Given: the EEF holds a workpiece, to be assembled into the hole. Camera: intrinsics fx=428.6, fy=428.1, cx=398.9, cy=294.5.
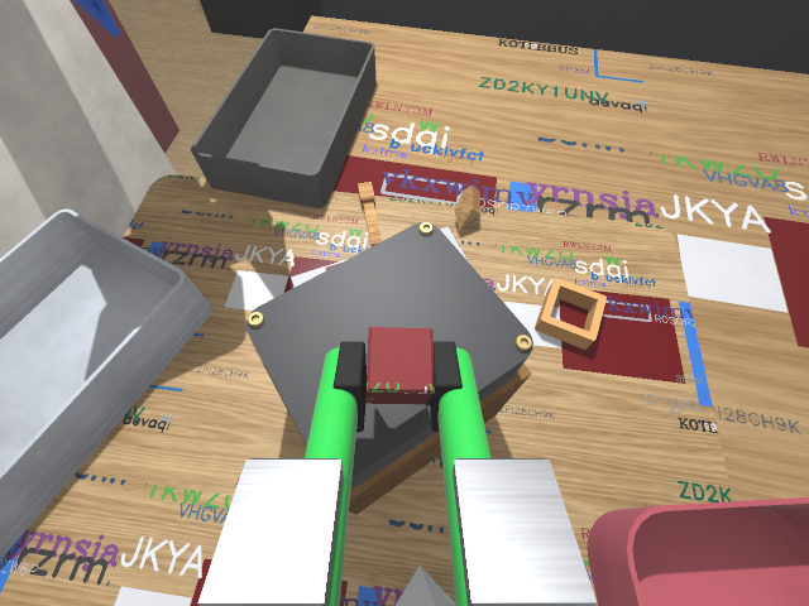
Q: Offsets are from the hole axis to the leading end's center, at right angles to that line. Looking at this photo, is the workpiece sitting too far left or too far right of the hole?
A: It's sitting too far left.
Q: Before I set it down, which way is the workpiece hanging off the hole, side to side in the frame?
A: Left
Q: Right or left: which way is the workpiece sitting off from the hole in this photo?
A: left
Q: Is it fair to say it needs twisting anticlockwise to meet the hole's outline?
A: Yes
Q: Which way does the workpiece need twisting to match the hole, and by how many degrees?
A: Counterclockwise, 33.2°
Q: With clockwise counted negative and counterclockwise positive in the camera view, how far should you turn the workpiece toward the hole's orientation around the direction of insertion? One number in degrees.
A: +33.2°
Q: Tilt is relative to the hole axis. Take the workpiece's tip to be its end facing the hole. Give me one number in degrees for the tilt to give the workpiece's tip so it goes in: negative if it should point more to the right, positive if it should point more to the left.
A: -4.3°
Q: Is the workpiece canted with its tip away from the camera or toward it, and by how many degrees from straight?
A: Tip away from the camera, 6.5°
